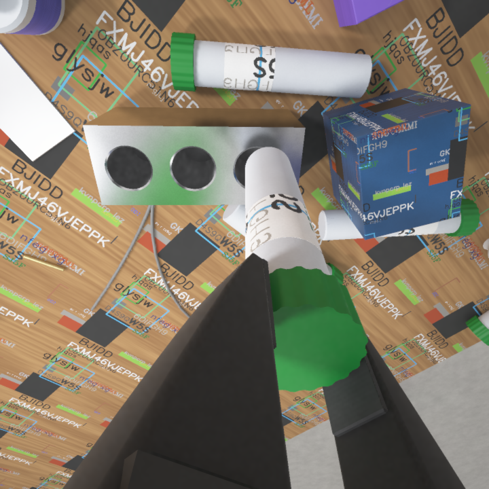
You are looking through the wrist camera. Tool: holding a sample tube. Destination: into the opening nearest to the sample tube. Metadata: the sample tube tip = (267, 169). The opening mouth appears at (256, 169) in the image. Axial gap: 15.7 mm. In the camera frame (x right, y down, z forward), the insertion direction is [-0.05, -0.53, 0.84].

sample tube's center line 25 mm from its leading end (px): (270, 185)
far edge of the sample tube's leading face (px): (272, 187)
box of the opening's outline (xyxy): [234, 148, 277, 189]
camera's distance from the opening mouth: 21.2 cm
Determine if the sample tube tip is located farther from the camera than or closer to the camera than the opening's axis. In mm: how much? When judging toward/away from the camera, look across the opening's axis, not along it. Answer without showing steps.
3.8 mm closer
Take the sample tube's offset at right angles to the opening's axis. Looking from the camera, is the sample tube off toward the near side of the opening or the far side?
Near side
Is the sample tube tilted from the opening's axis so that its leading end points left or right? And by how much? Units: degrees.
3° right
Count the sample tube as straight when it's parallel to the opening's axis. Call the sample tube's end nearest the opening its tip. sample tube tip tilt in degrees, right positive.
3
